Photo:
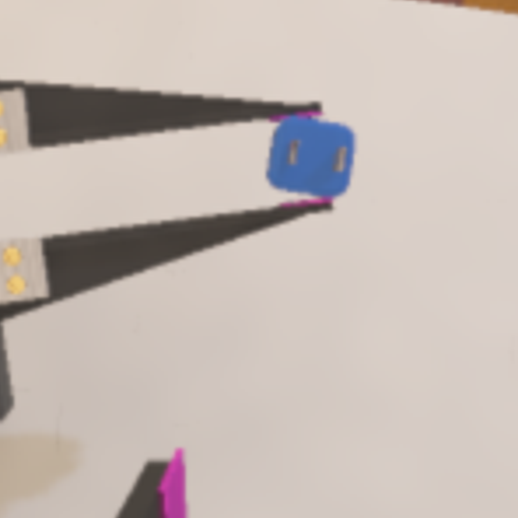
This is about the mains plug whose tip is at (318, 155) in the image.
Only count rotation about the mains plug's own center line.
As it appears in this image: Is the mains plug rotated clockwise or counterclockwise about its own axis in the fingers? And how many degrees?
16° clockwise

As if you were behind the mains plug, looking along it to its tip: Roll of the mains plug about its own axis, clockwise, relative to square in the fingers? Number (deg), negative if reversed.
-16

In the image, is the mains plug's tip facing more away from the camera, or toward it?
toward
